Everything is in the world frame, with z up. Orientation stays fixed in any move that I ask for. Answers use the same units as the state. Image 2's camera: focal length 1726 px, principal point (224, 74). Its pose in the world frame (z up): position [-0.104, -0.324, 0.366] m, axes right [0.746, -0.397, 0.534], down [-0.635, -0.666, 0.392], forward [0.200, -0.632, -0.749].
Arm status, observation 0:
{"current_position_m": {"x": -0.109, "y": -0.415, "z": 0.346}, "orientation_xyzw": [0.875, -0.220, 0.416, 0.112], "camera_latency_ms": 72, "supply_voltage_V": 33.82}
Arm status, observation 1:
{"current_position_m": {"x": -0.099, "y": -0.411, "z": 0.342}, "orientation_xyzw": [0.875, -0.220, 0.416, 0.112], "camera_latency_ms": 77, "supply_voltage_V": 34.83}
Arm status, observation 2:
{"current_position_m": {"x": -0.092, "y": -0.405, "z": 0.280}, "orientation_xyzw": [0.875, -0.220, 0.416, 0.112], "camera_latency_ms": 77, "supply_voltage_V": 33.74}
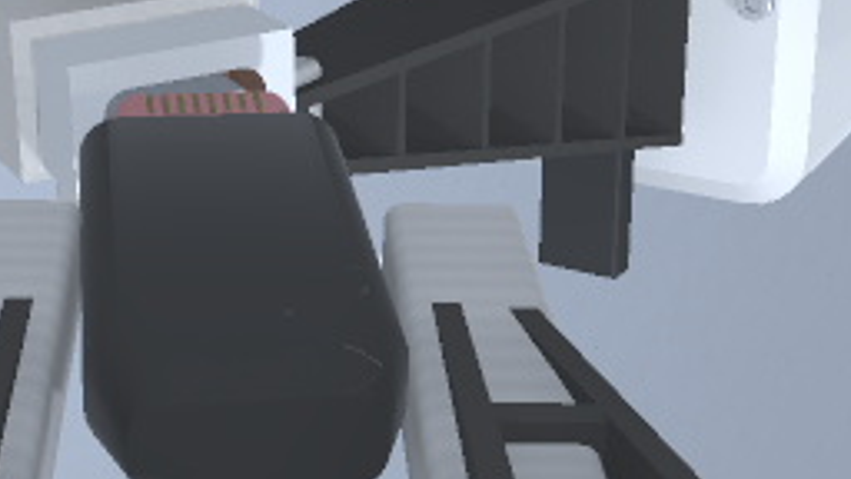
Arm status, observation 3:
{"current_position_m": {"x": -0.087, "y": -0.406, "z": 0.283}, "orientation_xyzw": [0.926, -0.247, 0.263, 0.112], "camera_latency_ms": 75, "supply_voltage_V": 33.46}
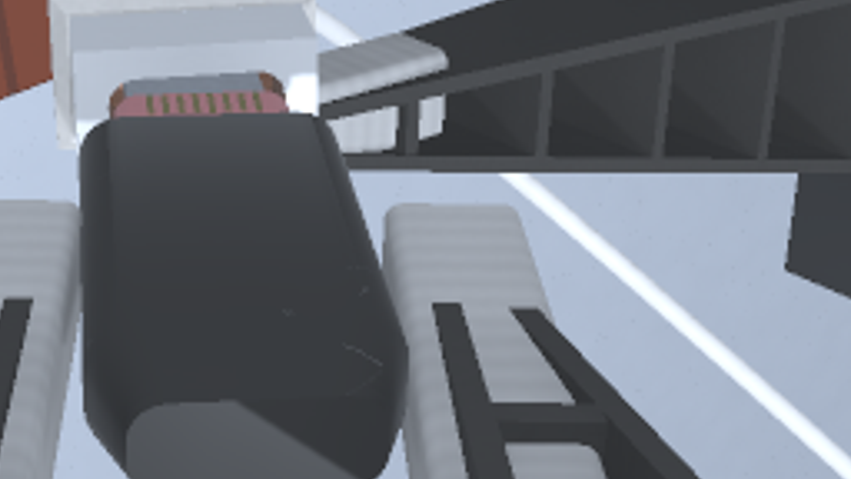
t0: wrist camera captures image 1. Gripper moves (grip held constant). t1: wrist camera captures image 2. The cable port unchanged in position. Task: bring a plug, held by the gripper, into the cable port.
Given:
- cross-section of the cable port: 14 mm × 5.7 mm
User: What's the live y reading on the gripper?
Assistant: -0.406 m

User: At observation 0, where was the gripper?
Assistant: {"x": -0.109, "y": -0.415, "z": 0.346}

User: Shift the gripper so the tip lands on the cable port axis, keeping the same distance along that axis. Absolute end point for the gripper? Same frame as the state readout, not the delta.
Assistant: {"x": -0.087, "y": -0.406, "z": 0.283}

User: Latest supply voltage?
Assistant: 33.46 V
